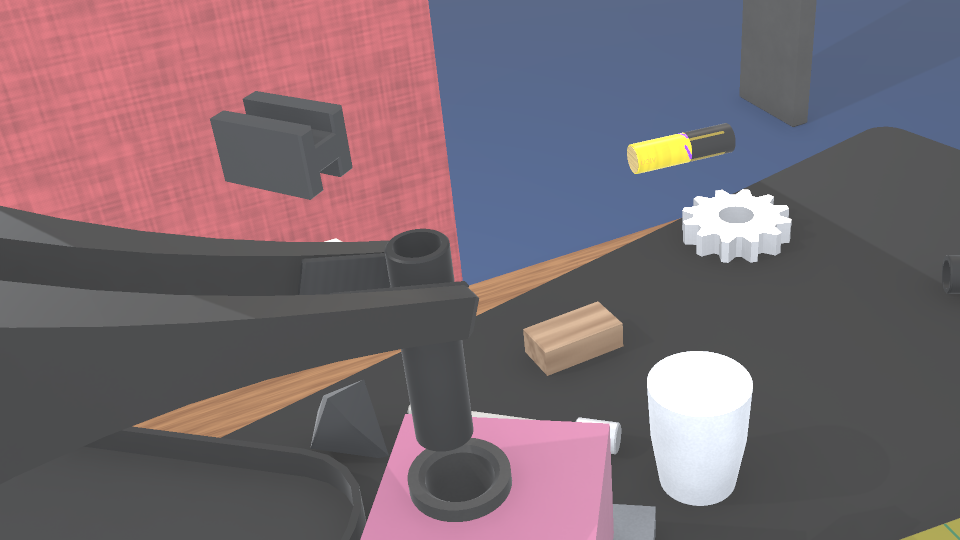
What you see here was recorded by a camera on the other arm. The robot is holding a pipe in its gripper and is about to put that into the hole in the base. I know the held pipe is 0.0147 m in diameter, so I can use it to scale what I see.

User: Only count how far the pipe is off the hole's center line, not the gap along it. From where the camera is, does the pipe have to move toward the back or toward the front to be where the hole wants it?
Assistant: front
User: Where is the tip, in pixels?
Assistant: (444, 431)
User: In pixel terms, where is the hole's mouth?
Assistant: (459, 472)
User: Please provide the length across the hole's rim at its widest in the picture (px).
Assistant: 70 px
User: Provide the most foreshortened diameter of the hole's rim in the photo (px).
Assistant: 48 px
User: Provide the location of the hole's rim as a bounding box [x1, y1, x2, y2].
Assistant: [424, 448, 494, 497]
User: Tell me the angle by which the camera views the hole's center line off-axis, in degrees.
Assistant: 47°
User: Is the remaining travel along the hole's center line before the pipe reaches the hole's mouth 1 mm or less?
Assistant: no
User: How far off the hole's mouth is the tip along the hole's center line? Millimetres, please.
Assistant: 10 mm
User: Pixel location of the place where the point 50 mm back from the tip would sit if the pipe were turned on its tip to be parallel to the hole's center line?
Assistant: (419, 264)
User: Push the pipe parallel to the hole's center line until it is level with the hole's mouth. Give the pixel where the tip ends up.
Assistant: (448, 461)
